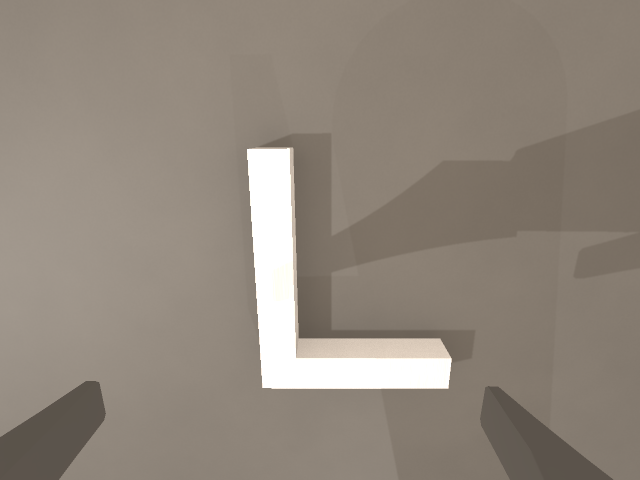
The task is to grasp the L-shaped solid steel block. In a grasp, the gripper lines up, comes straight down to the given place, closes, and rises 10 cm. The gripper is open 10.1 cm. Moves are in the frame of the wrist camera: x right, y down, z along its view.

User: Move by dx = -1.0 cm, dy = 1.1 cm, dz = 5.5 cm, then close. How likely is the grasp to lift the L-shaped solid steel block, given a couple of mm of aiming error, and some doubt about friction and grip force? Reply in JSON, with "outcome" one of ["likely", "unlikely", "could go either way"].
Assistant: {"outcome": "unlikely"}
